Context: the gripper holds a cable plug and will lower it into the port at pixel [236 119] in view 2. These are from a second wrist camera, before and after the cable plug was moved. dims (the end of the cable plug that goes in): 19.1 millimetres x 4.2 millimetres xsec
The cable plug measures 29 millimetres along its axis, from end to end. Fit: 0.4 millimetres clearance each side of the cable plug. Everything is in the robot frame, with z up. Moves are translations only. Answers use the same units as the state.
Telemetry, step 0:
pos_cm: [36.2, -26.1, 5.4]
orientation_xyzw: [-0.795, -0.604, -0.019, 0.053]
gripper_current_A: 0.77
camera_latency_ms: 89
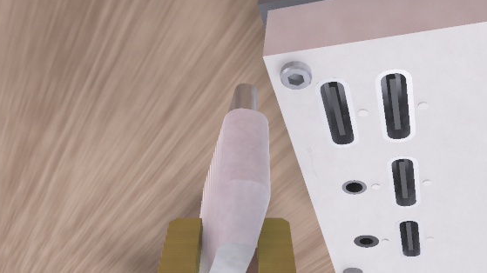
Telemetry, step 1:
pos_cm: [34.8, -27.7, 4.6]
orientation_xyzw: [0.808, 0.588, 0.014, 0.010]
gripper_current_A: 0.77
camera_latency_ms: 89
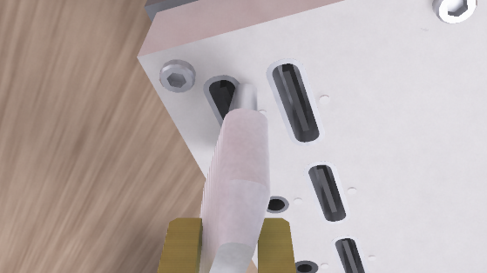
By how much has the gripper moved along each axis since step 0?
[-1.4, -1.6, -0.8]
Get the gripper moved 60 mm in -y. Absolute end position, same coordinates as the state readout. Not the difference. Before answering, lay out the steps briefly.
Now at [34.8, -27.7, 4.6]
Move by [0.0, -6.0, 0.0]
x: 34.8 + 0.0 = 34.8
y: -27.7 - 6.0 = -33.7
z: 4.6 + 0.0 = 4.6
Answer: [34.8, -33.7, 4.6]
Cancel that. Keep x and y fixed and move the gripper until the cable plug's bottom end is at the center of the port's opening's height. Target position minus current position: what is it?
[0.0, 0.0, 0.0]
